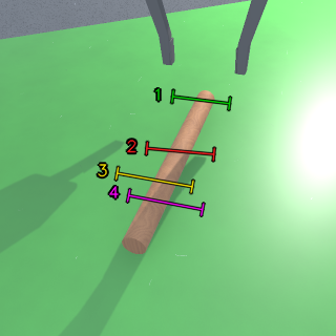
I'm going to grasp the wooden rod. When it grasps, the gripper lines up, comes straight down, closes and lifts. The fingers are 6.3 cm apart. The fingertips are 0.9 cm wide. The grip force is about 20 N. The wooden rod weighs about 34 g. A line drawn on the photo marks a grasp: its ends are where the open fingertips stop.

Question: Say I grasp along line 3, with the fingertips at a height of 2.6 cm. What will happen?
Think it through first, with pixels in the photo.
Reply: Open fingertips: [117, 173] and [192, 186]
Way in: clear.
Between the pads: nothing. They close 0.8 cm short of it.
Answer: The fingers miss it, and close on air.
